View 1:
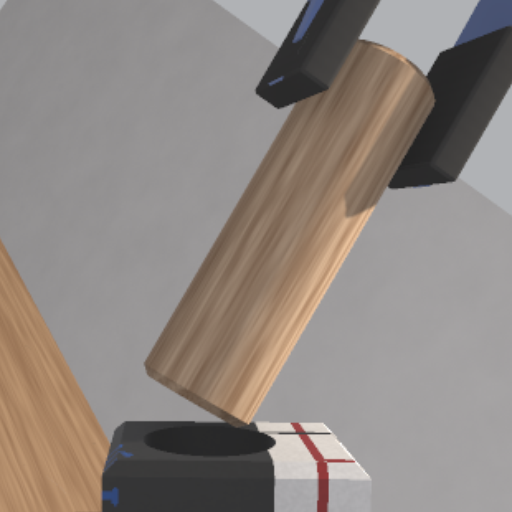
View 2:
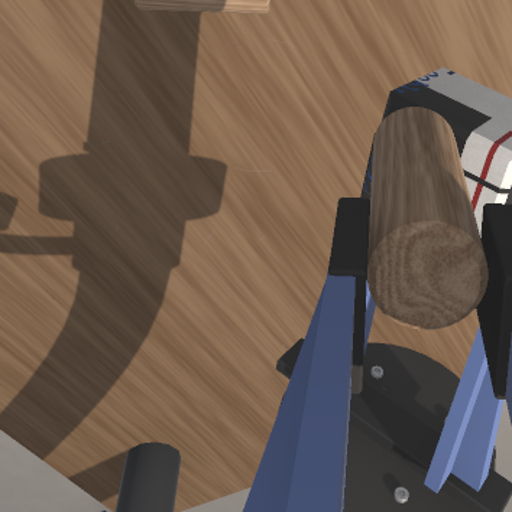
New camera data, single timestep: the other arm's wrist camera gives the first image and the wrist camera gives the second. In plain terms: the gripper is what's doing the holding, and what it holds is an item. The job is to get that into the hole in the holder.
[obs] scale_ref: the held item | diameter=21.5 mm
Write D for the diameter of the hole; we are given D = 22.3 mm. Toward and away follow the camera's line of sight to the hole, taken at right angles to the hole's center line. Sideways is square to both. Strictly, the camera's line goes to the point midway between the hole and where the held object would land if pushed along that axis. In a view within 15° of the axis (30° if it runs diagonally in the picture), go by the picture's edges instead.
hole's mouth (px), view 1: (208, 439)
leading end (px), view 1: (191, 401)
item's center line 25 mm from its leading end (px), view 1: (262, 279)
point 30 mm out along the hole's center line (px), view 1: (212, 259)
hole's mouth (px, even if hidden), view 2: (421, 172)
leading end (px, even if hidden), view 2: (414, 143)
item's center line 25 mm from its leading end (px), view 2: (417, 182)
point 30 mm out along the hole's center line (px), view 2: (362, 212)
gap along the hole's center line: 4.8 mm
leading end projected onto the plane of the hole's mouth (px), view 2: (422, 138)
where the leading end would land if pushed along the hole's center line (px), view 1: (191, 427)
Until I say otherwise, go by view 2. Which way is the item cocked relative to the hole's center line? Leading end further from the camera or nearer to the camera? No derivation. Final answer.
further
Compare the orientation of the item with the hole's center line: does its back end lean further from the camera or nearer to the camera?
nearer
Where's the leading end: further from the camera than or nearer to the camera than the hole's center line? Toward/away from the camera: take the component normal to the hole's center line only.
nearer
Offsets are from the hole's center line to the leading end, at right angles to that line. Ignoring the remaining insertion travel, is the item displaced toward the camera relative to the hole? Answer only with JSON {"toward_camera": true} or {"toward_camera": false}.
{"toward_camera": true}
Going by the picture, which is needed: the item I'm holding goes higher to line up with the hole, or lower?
lower
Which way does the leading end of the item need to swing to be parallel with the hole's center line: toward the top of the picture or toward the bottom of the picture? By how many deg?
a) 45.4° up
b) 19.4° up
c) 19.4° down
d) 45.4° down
c
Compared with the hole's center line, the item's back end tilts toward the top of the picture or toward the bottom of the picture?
down
